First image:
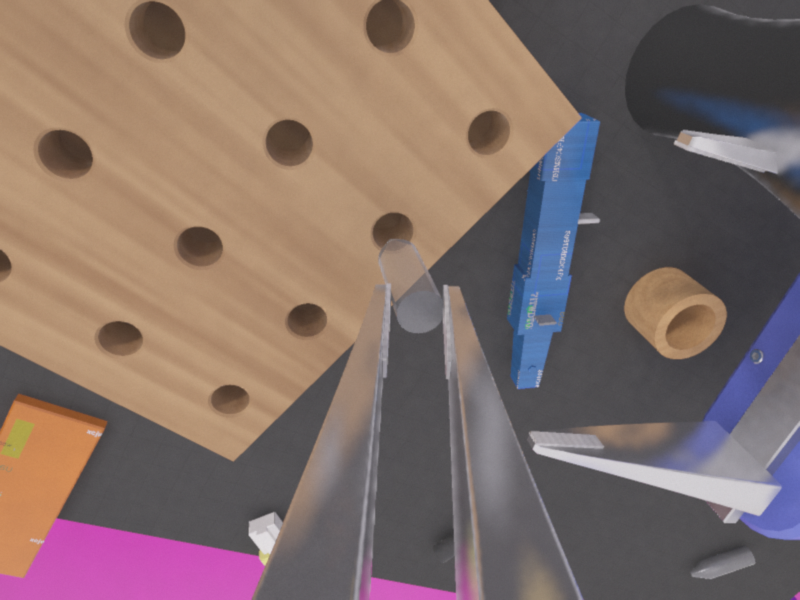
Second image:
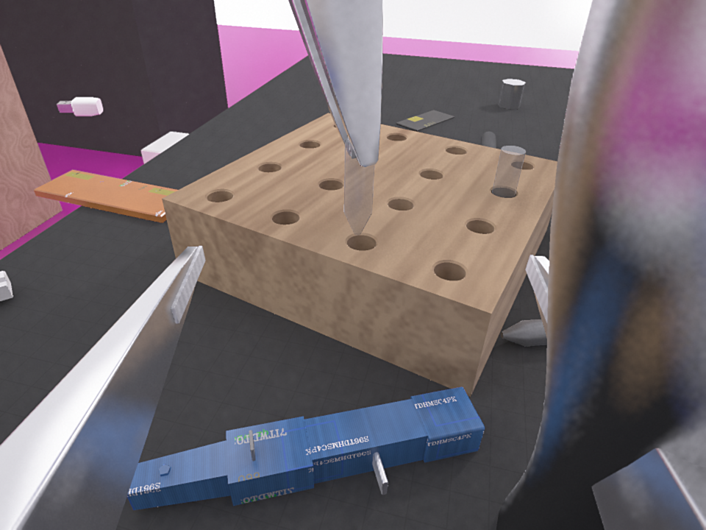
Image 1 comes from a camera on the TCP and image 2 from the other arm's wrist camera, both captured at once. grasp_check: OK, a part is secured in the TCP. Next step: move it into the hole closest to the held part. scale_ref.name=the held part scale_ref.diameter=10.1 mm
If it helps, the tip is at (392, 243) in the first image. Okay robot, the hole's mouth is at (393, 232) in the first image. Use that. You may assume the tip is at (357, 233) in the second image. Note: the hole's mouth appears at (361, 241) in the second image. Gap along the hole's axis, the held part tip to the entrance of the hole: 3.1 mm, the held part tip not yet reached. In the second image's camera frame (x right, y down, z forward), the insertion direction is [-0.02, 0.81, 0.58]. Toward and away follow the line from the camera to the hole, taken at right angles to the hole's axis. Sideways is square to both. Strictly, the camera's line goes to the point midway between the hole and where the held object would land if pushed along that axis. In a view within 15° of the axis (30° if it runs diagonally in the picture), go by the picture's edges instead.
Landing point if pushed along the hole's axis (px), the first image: (390, 238)
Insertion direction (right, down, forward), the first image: [-0.18, -0.49, 0.85]
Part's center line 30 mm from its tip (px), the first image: (415, 300)
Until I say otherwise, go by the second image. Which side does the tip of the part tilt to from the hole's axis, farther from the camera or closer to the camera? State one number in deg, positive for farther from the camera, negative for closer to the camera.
0
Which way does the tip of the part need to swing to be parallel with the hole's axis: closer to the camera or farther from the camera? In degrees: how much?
0°
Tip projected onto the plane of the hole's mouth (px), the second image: (357, 240)
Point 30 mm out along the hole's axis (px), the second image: (364, 165)
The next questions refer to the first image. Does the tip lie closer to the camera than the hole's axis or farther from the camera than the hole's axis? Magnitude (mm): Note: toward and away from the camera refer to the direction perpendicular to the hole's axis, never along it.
Farther, 1.1 mm
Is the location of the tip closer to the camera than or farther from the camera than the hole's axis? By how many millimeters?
Farther, 1.1 mm
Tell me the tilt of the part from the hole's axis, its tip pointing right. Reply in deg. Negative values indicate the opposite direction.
0
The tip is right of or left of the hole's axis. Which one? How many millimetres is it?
Left, 1.4 mm
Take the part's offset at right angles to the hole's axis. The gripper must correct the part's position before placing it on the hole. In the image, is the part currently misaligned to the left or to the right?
To the left
